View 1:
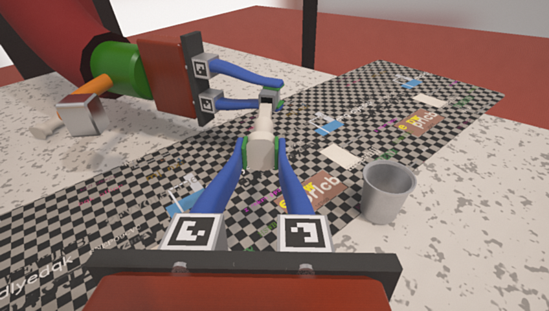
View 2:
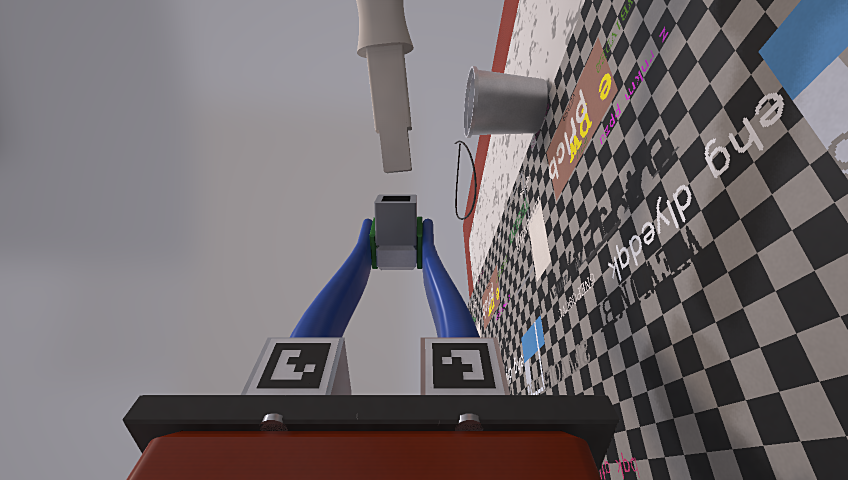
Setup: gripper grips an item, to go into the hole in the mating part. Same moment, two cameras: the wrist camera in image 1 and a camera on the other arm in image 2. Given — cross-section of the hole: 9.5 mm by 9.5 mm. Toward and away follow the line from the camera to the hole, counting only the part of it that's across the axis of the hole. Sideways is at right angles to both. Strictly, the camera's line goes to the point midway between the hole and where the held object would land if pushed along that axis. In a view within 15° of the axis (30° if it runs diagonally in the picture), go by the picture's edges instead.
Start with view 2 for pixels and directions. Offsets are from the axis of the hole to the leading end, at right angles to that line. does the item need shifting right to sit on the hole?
no

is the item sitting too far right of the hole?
yes

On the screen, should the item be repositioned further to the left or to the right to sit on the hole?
It should be repositioned further to the left.

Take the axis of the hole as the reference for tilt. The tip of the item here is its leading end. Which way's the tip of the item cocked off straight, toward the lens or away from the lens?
Toward

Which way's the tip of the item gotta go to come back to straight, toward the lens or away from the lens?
Away

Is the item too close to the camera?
No.

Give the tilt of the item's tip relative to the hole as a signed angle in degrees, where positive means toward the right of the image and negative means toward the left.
+5.1°

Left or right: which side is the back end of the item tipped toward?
Left

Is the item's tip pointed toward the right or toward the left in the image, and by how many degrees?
Toward the right, 5.1°
